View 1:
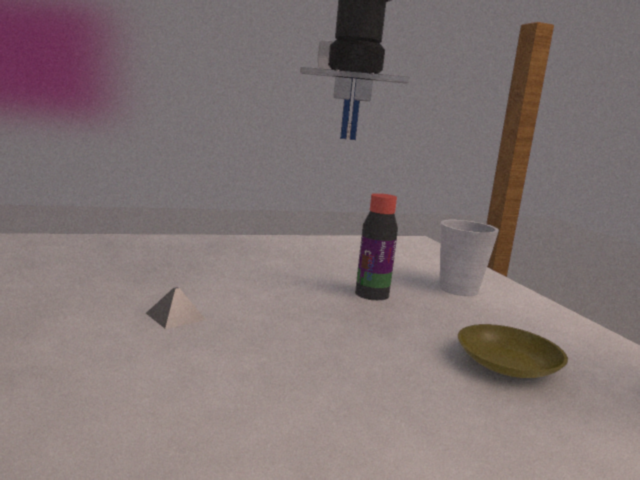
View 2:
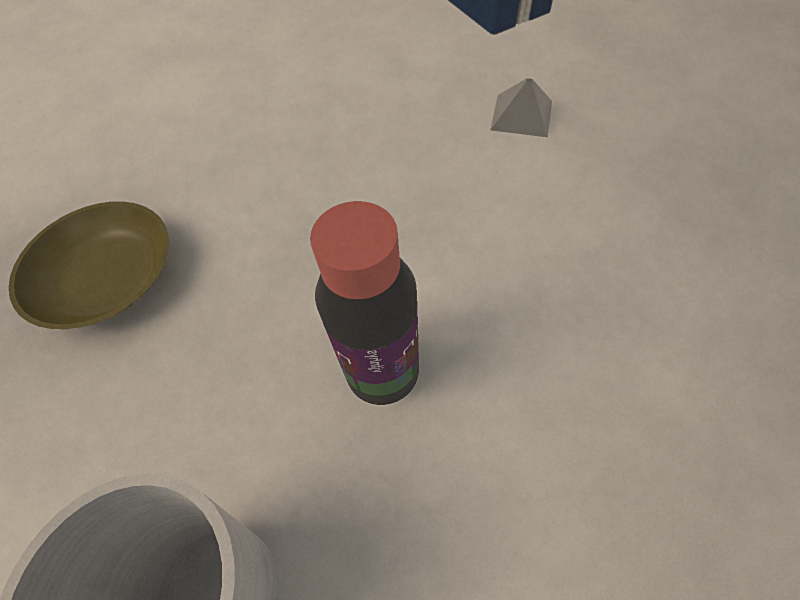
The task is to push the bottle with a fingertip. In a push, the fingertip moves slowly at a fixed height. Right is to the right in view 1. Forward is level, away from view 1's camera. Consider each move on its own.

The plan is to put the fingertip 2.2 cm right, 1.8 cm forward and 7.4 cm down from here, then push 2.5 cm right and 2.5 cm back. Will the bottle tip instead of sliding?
Yes

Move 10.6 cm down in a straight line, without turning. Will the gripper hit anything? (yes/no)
no

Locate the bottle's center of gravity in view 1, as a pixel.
(377, 251)
